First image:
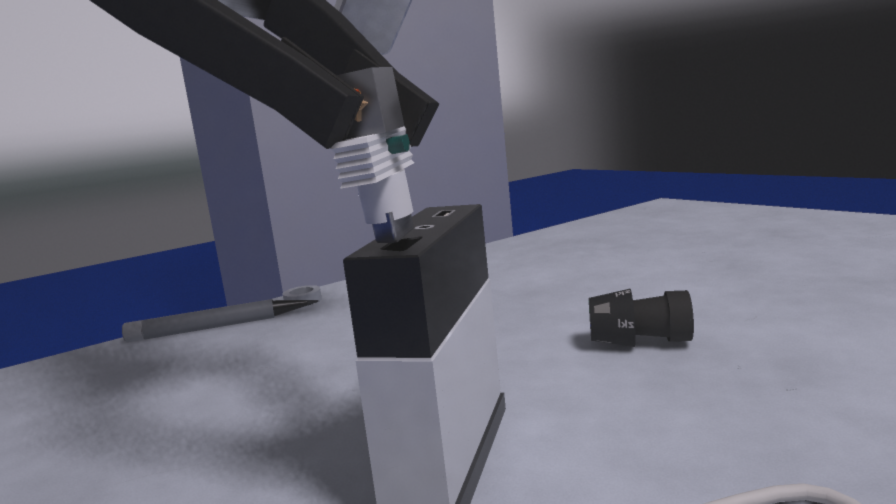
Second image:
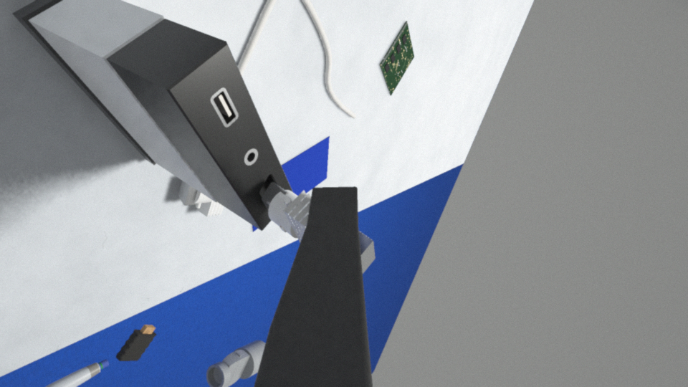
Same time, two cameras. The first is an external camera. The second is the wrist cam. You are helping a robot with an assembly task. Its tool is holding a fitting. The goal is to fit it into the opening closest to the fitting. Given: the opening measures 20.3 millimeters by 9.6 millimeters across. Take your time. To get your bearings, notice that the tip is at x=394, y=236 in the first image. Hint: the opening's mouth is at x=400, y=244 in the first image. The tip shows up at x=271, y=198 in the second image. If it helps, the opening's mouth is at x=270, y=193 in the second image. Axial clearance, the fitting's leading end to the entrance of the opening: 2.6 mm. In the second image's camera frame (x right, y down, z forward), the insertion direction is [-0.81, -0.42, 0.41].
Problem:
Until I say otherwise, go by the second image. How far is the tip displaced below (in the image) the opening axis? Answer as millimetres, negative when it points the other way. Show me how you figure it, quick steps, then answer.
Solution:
Tip at x=271, y=198, opening at x=270, y=193
Gap along the axis ≈ 2.6 mm
Pushed straight in, it lands at x=267, y=196
Its miss has a component of 4.0 px down in the image
Scale that way ≈ 2.08 px/mm
Offset = 4.0 / 2.08 = 1.9 mm
=> 1.9
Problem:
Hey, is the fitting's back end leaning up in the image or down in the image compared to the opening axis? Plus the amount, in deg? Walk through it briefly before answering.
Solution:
Tip at x=271, y=198
20 mm back along its center line: x=301, y=220
If it were straight, that would be at x=303, y=217
The difference has a component of 3.9 px down in the image
At about 2.2 px/mm, that's 3.9 / 2.2 = 1.8 mm
Its back end leans asin(1.8 / 20) = 5° that way, so its tip points up in the image
=> down, 5 degrees
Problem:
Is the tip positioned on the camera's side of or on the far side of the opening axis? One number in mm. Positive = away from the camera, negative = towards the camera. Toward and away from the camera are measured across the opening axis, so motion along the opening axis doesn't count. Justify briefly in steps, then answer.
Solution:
The second image: tip at x=271, y=198, opening at x=270, y=193
The first image: tip at x=394, y=236, opening at x=400, y=244
Let g be the gap along the axis, d the offset away from the second image's camera, and s the offset downward in the second image
s ≈ 1.9 mm
In the second image it looks 1.6 mm out along the axis: 0.83 g + 0.56 d = 1.6
In the first image it looks 2.8 mm out along the axis: 0.98 g - 0.2 d + 0.01 s = 2.8
Solving: g = 2.6 mm, d = -1.0 mm
=> -1.0
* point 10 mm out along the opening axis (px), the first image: x=396, y=215
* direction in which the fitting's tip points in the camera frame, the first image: [0.19, 0.95, 0.23]
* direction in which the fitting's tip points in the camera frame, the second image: [-0.76, -0.50, 0.41]
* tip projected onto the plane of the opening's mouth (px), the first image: x=394, y=244
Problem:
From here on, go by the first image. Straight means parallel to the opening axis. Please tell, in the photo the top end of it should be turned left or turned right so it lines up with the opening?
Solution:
right
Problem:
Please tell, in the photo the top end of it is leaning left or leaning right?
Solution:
left
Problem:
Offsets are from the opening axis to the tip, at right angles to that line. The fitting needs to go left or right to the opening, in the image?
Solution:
Right
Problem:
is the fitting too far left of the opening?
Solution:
yes
